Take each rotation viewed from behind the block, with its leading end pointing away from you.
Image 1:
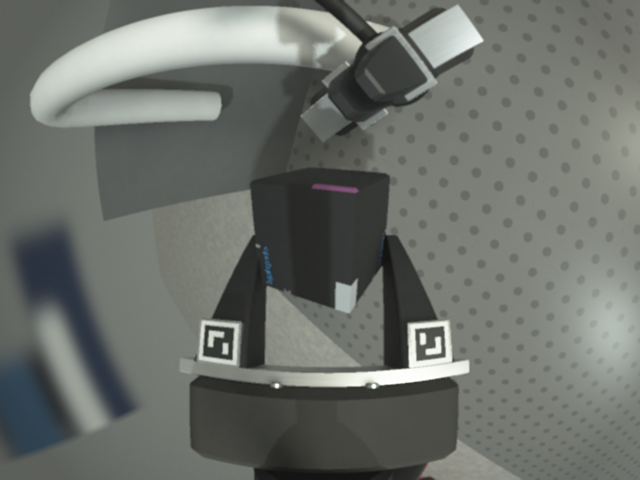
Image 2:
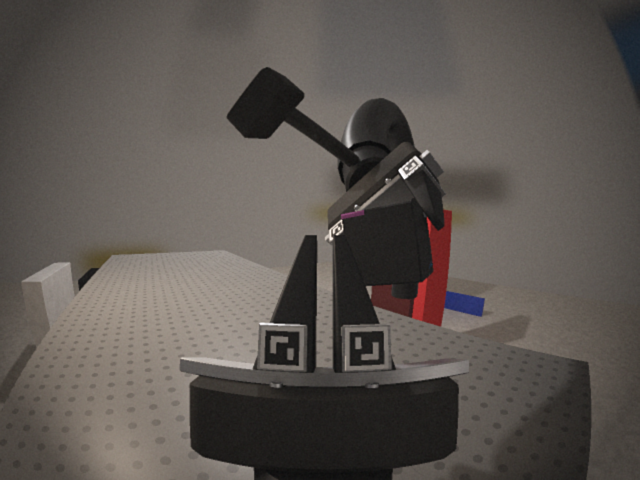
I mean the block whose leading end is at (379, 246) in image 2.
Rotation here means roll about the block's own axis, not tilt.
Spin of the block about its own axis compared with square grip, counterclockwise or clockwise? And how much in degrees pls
28° counterclockwise

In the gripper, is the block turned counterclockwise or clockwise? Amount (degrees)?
28° counterclockwise
